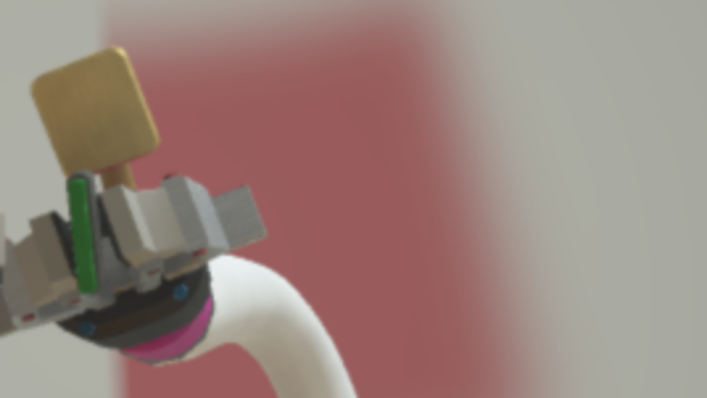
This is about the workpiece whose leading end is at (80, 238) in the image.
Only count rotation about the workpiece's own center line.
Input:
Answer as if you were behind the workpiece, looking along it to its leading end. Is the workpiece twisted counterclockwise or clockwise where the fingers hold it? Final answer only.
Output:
Counterclockwise

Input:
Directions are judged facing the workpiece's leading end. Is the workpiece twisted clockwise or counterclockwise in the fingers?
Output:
Clockwise
